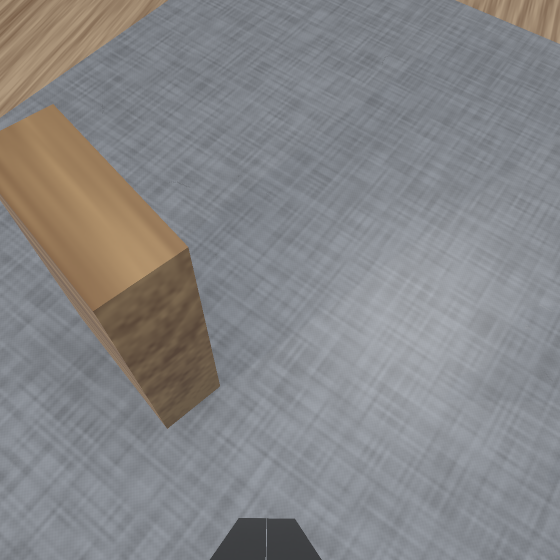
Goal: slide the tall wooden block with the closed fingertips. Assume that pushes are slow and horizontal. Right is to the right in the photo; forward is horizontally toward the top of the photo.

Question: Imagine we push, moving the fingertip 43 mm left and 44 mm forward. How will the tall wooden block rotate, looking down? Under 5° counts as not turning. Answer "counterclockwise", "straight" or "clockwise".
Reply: clockwise

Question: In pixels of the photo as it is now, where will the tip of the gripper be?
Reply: [122, 359]
